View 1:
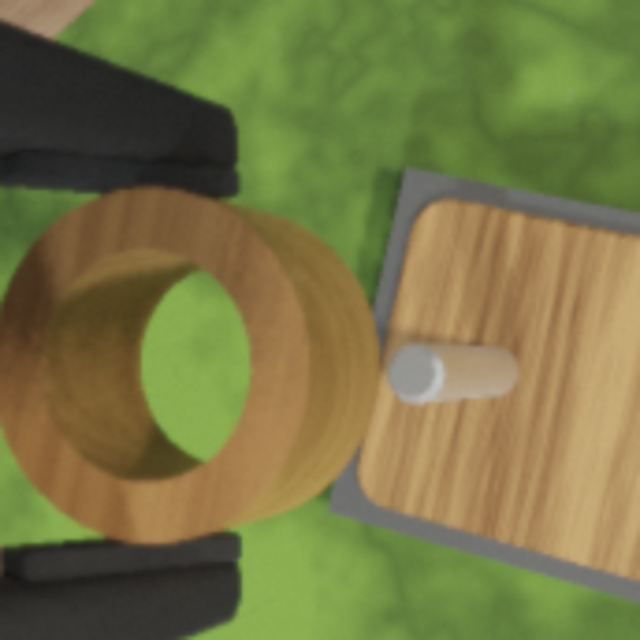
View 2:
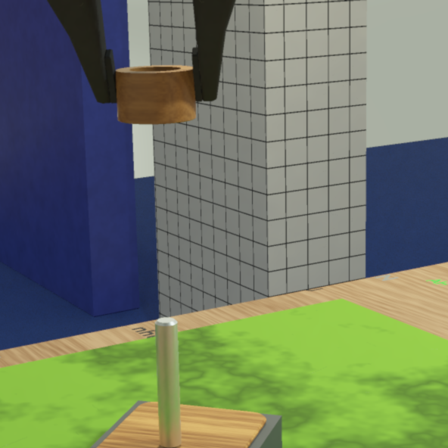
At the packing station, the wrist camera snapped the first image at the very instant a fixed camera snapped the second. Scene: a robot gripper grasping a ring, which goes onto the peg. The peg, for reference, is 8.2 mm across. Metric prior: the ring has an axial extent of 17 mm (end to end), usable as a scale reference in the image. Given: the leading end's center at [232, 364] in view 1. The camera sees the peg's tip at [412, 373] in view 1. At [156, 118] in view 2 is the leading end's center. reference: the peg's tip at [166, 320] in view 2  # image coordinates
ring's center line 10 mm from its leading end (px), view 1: [184, 365]
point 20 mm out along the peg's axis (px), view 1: [366, 374]
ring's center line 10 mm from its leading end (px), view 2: [155, 90]
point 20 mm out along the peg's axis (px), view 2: [164, 266]
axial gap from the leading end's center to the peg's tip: 72.5 mm
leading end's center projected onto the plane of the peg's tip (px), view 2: [163, 316]
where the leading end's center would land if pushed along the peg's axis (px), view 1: [446, 363]
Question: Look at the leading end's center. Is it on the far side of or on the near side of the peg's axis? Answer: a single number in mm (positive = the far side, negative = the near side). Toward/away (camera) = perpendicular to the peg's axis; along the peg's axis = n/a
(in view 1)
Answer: -4.7
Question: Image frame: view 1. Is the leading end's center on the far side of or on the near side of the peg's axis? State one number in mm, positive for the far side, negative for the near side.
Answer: -4.7
